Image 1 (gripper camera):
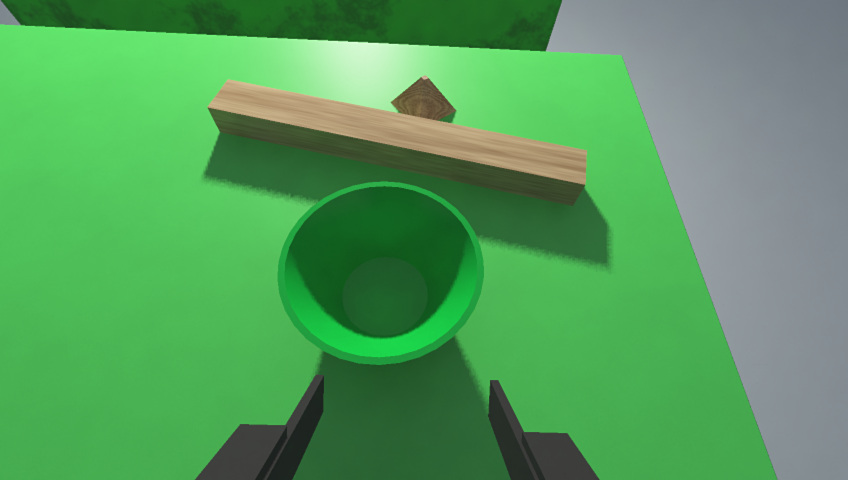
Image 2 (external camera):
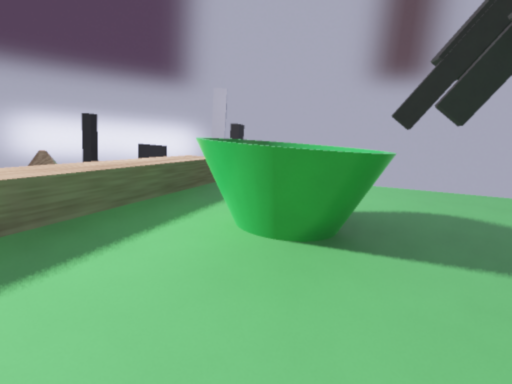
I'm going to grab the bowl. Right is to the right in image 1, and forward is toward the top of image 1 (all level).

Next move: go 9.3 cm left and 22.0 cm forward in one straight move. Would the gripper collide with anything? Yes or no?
No
